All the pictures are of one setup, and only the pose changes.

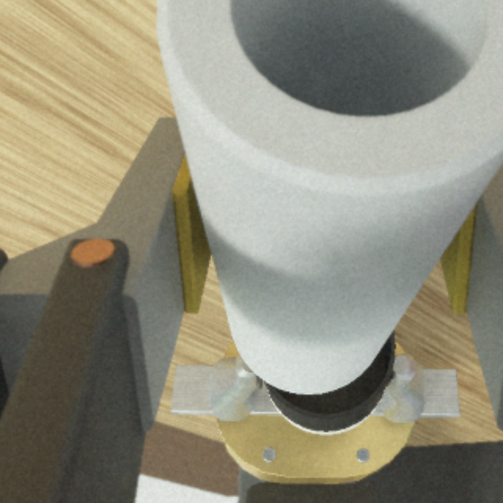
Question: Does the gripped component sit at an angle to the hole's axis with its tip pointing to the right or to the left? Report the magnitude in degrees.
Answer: 3 degrees left
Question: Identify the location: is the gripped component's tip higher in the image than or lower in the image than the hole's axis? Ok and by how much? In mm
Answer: 4 mm lower
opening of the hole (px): (326, 345)

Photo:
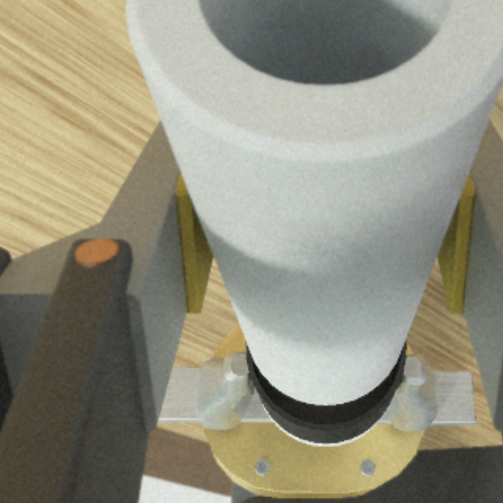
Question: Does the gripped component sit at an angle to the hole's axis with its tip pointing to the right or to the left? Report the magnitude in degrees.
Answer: 0 degrees
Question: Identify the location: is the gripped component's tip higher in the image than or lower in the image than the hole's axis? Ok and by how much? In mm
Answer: 0 mm
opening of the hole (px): (326, 344)
